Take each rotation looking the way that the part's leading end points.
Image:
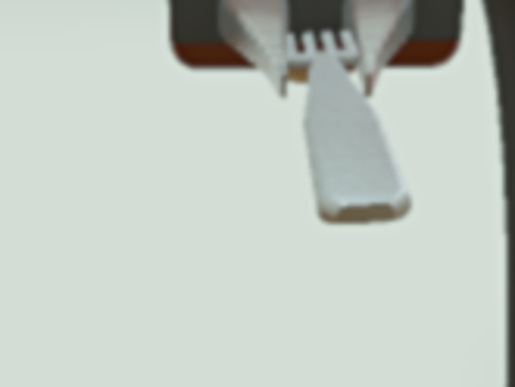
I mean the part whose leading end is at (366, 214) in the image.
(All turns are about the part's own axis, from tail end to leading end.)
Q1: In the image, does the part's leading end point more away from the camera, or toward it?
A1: Toward
